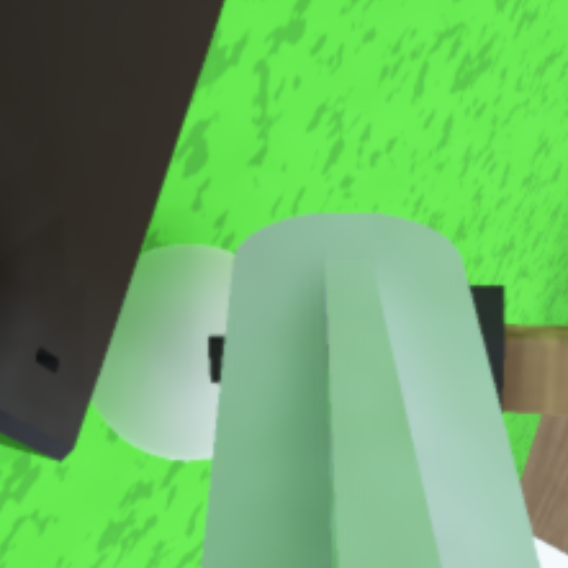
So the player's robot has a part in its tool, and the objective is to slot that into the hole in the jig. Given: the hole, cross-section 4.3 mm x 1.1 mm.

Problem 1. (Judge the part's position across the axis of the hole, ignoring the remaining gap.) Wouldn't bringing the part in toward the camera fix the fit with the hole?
Yes

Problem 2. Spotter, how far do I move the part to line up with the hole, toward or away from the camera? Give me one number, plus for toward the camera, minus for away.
+6.2 mm

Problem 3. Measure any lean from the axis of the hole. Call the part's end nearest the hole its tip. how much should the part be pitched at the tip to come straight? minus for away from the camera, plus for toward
-6°

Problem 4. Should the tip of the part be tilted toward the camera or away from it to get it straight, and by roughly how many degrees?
Away from the camera, 6°

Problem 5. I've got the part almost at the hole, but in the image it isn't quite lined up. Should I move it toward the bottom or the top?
bottom

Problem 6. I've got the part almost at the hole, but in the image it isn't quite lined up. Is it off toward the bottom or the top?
top

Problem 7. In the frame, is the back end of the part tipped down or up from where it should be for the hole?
up

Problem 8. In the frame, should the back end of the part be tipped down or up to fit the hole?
down
